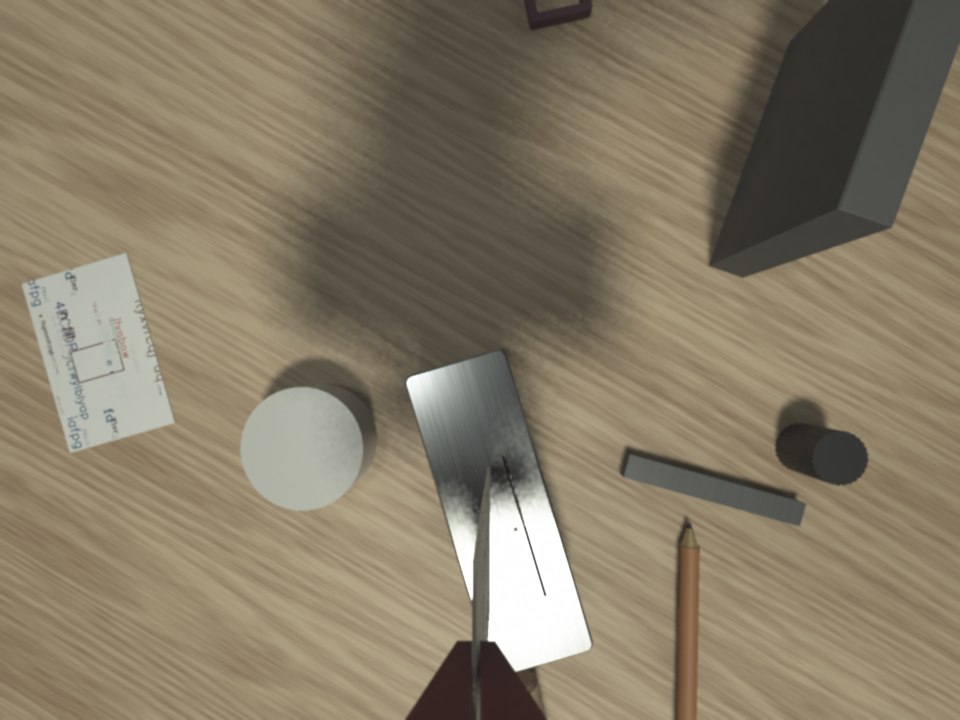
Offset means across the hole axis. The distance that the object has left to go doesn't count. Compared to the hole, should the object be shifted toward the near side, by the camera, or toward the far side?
Toward the near side, 2.8 mm.
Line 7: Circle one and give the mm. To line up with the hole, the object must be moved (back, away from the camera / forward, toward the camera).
Forward, toward the camera, 2.8 mm
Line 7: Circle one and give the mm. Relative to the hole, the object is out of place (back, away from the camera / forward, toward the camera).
Back, away from the camera, 2.8 mm
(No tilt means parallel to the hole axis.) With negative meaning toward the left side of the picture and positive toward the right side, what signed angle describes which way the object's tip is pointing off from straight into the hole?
+2.1°
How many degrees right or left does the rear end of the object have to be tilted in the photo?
2.1° right.
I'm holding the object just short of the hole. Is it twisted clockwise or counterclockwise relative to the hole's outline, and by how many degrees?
Clockwise, 16.7 degrees.
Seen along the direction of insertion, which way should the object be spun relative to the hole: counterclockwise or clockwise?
It should be spun counterclockwise.
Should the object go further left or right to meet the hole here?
right
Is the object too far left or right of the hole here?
left
